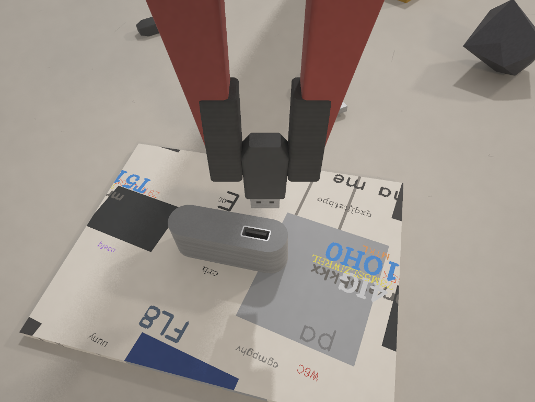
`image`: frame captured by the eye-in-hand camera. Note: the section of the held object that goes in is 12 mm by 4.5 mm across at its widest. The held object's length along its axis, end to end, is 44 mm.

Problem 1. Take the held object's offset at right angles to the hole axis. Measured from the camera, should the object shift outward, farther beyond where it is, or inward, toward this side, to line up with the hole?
Inward
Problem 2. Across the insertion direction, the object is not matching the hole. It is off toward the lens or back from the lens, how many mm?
Back from the lens, 1 mm.
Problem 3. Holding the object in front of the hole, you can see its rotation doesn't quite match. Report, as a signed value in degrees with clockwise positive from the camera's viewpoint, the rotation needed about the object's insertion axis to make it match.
+14 degrees
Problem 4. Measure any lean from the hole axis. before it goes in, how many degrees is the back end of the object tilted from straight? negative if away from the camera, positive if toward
+10°
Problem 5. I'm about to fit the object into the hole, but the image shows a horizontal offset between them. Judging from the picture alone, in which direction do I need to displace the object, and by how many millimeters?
Left, 5 mm.
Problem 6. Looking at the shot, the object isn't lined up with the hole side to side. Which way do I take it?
Left
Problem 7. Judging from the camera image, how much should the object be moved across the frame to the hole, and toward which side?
5 mm toward the left
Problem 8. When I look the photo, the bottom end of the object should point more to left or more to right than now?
right
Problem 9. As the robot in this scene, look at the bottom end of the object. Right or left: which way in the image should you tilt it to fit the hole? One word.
right
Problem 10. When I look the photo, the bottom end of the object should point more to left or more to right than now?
right
